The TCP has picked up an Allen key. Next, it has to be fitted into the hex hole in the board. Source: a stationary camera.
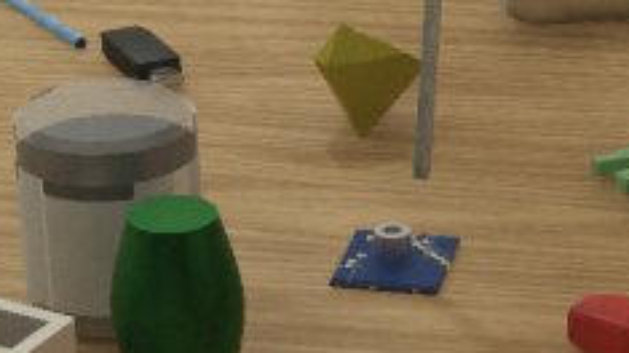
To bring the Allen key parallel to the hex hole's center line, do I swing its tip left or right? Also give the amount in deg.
Right, 4°

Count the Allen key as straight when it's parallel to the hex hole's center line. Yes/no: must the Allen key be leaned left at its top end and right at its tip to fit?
yes

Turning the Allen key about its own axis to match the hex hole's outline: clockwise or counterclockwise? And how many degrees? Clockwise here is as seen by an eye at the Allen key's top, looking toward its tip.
Can't tell exactly from this view: probably between 34° clockwise and 30° counterclockwise. A closer look or another angle would help.

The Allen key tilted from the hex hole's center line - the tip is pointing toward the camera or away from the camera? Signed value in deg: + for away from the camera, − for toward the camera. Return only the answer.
-18

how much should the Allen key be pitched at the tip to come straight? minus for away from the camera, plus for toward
-18°

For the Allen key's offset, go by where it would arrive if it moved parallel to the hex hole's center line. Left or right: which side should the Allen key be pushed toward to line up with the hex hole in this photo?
left

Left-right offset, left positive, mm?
-6 mm
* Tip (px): (421, 179)
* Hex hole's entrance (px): (392, 230)
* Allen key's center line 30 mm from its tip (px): (430, 36)
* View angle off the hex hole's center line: 65°
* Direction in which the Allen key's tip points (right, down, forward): [-0.06, 0.98, 0.17]
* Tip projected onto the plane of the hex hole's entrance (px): (421, 231)
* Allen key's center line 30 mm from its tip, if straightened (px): (420, 45)
